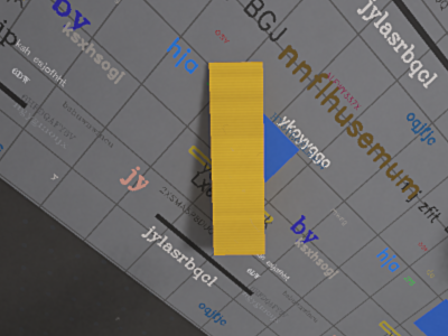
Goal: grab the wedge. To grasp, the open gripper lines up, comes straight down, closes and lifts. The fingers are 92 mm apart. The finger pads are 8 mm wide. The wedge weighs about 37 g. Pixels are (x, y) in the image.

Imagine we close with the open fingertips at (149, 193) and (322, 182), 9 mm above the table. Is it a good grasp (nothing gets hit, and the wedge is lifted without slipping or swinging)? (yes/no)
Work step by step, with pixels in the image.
Way in: clear.
The fingers overlap it by 15 mm from their tips.
Width at the pads: 25 mm
Once gripped, the pads press on it head-on.
Weight: about 37 g
Center of mass: (238, 181), 4 mm horizontally from the middle of where it's gripped
The pads can hold that.
Answer: yes
